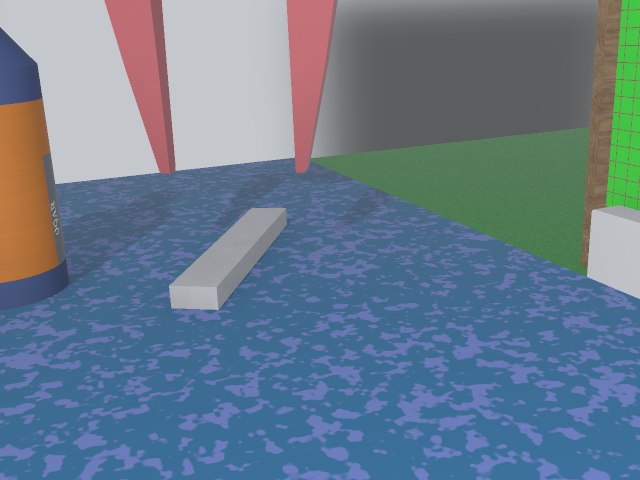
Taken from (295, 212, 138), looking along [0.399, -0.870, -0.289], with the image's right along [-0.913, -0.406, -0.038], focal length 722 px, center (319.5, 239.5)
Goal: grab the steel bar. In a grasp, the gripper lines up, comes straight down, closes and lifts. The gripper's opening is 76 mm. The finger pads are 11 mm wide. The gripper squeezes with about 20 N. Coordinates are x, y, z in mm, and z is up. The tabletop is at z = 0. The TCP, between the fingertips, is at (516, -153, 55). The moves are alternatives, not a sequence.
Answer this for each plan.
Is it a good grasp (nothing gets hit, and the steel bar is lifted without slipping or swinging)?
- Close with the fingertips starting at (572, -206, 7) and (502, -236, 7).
No.
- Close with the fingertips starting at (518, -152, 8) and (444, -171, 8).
No.
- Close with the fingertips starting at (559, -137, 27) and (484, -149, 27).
No.
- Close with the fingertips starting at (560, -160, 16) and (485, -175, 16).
No.
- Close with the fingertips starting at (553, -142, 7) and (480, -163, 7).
Yes.
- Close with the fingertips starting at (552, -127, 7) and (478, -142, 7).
Yes.
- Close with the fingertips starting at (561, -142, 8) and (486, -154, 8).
Yes.
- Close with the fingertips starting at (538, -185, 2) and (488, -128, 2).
No.
